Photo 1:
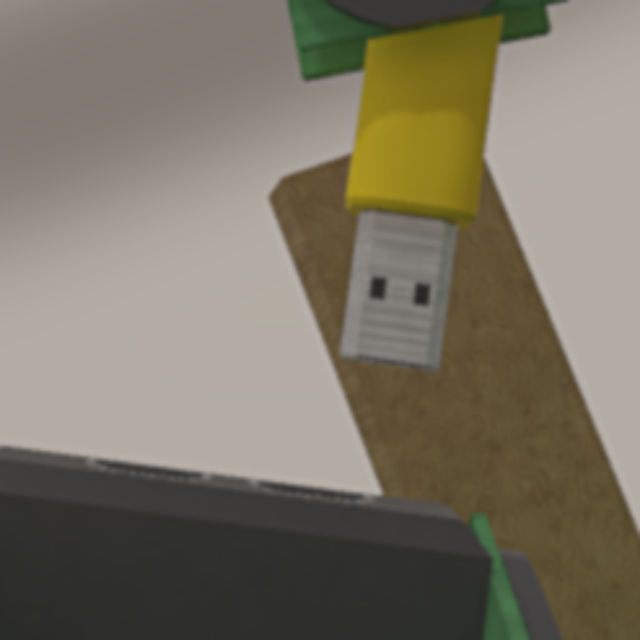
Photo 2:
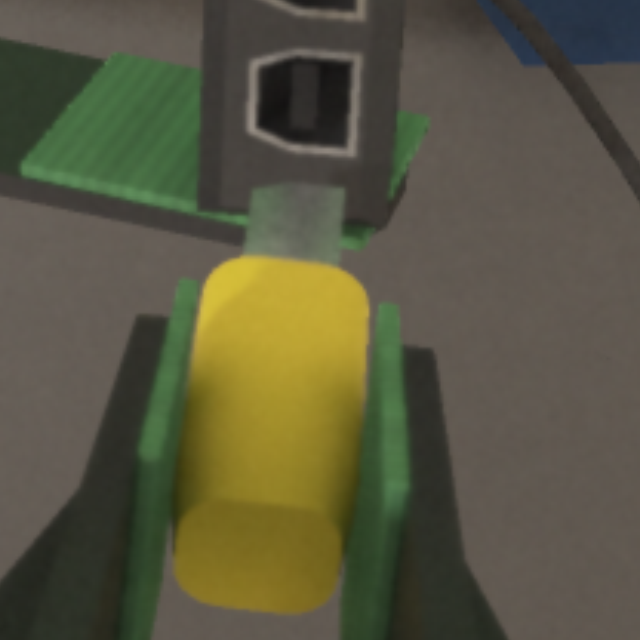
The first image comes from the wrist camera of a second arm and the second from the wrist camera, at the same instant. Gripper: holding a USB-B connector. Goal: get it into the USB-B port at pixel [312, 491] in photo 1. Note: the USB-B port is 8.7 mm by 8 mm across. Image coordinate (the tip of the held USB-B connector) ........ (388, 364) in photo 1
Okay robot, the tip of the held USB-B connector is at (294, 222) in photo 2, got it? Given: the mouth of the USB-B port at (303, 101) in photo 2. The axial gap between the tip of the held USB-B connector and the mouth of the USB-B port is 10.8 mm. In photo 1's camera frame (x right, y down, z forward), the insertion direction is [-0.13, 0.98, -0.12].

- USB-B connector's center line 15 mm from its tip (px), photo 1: (413, 181)
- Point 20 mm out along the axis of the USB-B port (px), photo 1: (344, 243)
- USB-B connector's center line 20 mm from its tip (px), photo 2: (276, 381)
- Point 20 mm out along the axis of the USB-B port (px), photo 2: (277, 235)
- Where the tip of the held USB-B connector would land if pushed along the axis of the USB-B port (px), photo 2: (307, 150)
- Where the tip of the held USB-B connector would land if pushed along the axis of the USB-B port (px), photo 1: (371, 499)

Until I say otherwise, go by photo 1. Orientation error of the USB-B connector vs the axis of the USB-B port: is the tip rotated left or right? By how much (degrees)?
1 deg left

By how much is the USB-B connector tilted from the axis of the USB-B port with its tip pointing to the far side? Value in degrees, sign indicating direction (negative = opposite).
-2

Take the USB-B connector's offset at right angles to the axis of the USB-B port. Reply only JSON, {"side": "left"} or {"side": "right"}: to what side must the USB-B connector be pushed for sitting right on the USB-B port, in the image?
{"side": "left"}

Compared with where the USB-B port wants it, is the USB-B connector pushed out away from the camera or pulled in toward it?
Pushed out

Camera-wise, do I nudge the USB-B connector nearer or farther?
nearer
